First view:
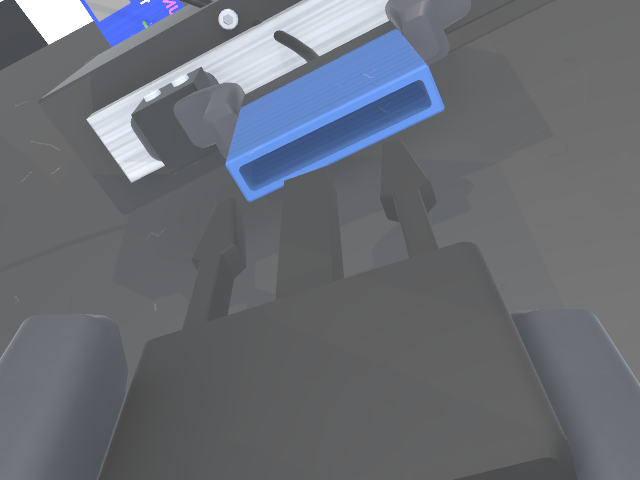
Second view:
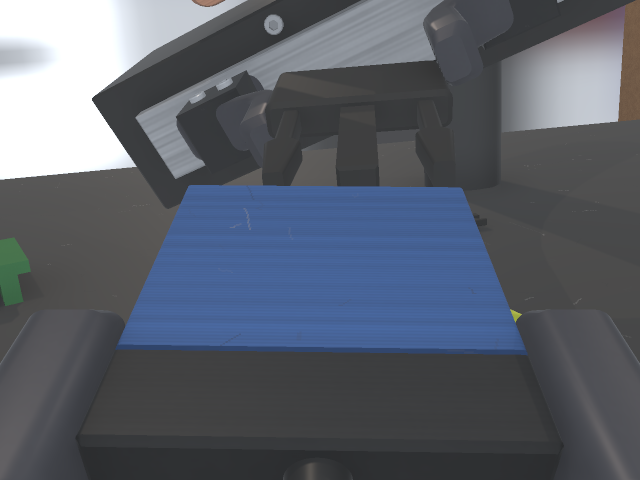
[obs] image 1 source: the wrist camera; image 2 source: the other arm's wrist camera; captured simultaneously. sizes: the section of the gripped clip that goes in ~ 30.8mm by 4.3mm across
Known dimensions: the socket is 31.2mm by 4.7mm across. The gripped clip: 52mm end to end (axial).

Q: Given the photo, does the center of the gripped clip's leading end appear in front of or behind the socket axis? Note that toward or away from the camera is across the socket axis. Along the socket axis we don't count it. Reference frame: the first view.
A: behind

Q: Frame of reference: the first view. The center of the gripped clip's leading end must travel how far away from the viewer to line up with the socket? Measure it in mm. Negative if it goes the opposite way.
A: -2.6

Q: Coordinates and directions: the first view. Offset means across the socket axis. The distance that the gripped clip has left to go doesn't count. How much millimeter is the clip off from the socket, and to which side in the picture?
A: 4.0 mm to the left

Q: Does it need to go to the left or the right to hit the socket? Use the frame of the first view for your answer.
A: right

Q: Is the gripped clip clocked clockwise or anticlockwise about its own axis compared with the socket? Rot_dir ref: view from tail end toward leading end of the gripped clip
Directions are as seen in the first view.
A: clockwise

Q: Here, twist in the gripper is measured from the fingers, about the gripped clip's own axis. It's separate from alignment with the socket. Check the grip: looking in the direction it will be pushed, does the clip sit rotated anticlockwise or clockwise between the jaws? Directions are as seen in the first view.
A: It sits rotated anticlockwise between the jaws.

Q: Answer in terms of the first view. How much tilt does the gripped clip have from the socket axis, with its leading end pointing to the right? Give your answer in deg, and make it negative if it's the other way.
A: 1.3

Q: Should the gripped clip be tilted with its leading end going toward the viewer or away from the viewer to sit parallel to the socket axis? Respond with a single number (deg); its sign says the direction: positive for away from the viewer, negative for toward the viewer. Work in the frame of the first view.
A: 2.6

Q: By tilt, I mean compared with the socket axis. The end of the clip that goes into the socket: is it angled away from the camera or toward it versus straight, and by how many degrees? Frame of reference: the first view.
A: Toward the camera, 2.6°
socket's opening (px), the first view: (333, 137)
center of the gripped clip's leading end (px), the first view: (310, 184)
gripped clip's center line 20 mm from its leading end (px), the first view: (311, 265)
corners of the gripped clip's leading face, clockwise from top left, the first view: (214, 203), (401, 137), (410, 165), (227, 227)
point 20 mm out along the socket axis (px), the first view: (341, 191)
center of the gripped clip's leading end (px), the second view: (357, 180)
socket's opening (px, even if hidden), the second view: (324, 211)
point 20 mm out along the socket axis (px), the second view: (326, 148)
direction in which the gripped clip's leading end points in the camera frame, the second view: [-0.06, 0.50, -0.86]
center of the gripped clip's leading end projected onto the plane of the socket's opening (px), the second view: (360, 218)
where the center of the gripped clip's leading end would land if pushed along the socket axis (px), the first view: (309, 156)

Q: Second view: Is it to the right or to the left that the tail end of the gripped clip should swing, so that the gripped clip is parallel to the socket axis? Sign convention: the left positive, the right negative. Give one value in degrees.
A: 2.0
